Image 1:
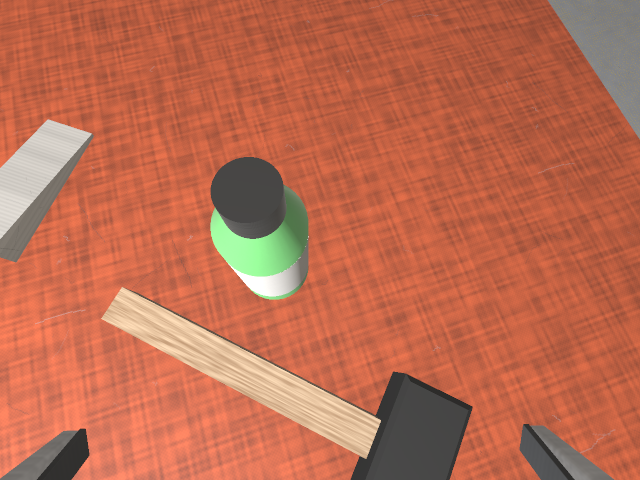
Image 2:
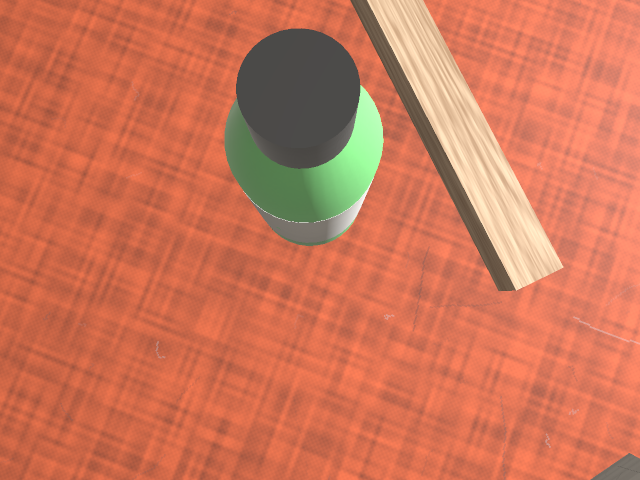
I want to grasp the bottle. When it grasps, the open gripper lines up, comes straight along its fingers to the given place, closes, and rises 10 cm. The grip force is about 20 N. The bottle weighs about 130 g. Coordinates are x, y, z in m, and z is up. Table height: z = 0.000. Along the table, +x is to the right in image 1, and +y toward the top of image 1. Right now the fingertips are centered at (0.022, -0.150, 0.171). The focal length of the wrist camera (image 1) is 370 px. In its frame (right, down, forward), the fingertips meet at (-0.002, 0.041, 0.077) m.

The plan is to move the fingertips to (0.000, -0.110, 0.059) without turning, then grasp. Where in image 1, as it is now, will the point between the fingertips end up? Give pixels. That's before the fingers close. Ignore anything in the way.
(268, 311)

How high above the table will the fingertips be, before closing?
0.059 m

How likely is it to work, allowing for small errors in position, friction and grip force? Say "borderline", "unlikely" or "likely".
unlikely

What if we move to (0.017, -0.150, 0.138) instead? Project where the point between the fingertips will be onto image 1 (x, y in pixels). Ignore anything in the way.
(291, 415)

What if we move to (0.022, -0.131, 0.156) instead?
(308, 348)
